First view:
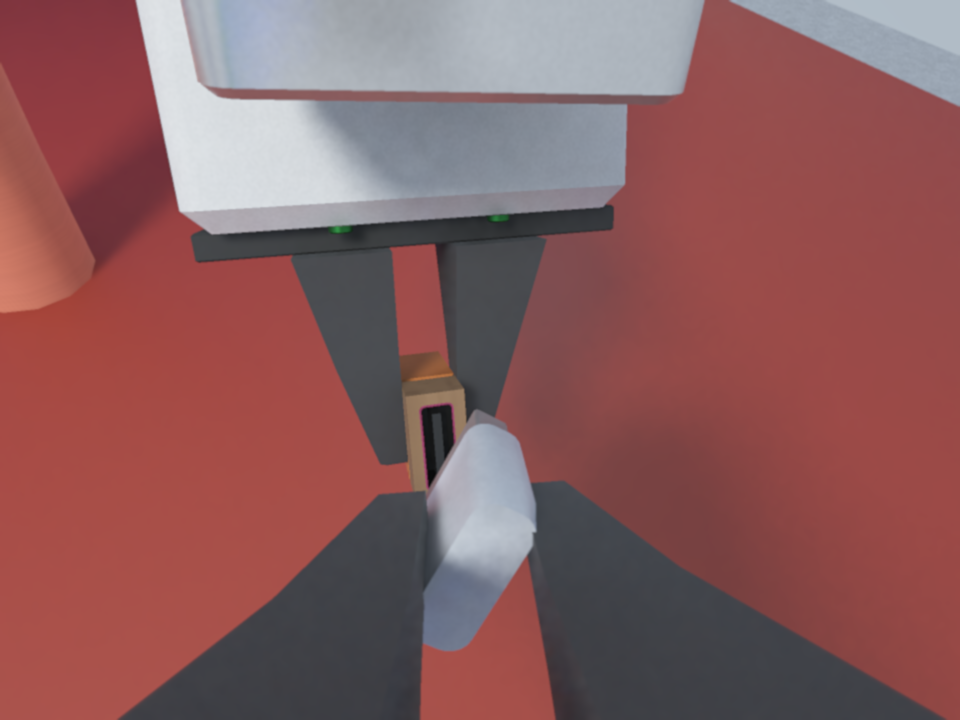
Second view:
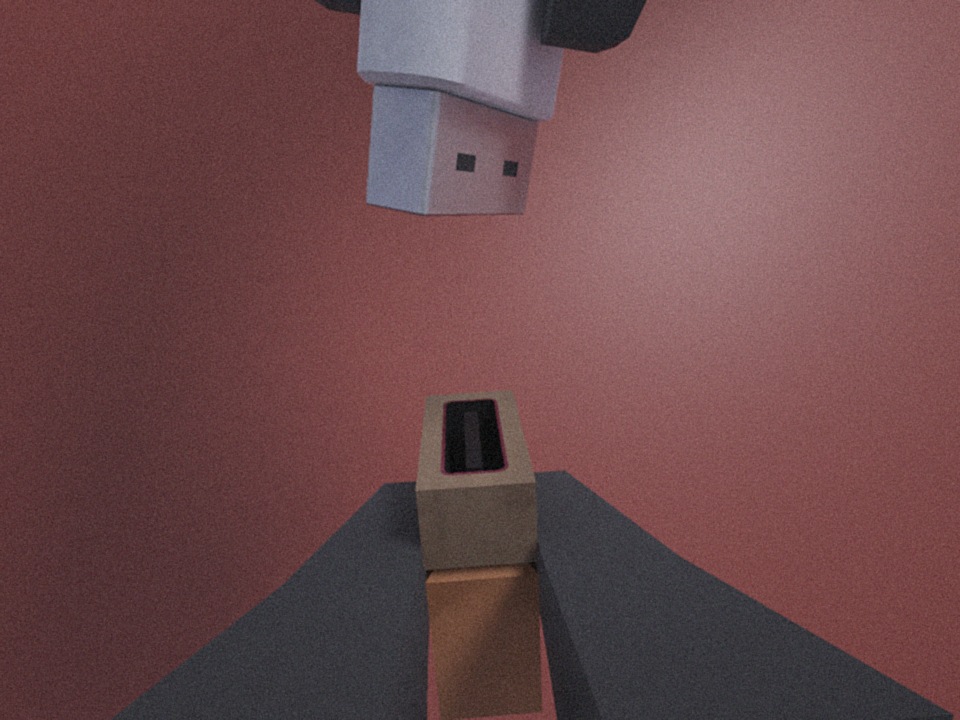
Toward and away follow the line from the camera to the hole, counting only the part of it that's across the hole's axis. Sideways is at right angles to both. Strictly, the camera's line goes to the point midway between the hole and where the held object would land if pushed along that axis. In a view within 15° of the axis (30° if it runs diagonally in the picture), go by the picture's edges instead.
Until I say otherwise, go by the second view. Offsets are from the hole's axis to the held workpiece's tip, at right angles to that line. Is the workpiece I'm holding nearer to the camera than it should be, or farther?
It's nearer than it should be.

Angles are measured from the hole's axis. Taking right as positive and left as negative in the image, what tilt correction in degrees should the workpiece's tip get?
11°

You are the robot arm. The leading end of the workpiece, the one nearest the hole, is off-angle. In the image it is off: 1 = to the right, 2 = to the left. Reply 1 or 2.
2

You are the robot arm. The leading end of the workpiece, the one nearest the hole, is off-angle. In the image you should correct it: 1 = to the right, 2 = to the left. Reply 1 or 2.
1
